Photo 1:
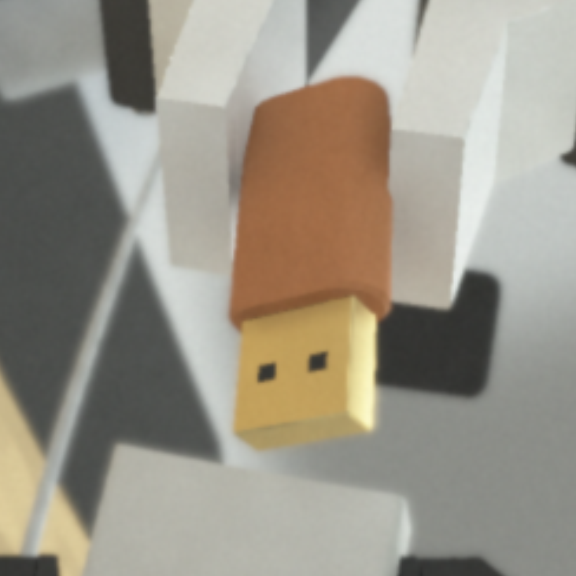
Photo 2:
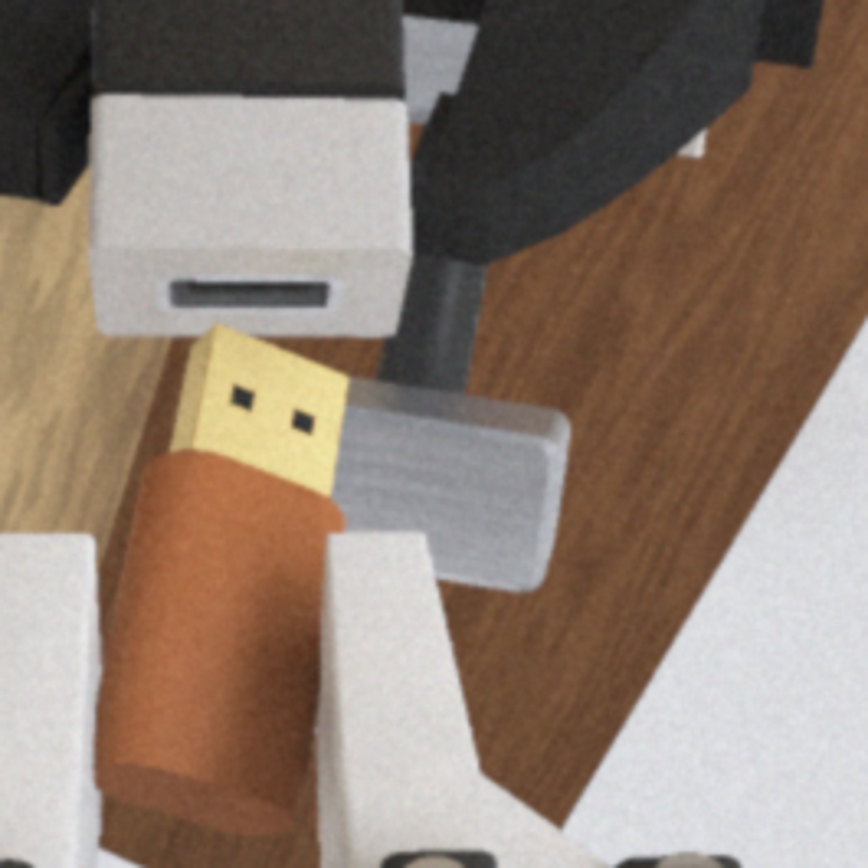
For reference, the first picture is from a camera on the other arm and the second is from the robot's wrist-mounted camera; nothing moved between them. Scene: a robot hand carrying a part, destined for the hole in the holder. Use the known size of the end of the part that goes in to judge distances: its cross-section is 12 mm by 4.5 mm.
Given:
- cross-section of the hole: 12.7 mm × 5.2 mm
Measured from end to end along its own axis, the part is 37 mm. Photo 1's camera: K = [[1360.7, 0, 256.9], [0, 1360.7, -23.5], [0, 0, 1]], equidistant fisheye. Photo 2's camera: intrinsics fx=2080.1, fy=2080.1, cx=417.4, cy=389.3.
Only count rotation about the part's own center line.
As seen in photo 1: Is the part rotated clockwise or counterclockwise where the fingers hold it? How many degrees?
26 degrees counterclockwise

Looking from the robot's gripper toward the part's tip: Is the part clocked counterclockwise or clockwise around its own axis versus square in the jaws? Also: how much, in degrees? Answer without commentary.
26 degrees clockwise

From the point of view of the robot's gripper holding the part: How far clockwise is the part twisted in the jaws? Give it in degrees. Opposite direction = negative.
26

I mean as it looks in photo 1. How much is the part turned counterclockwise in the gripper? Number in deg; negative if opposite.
26
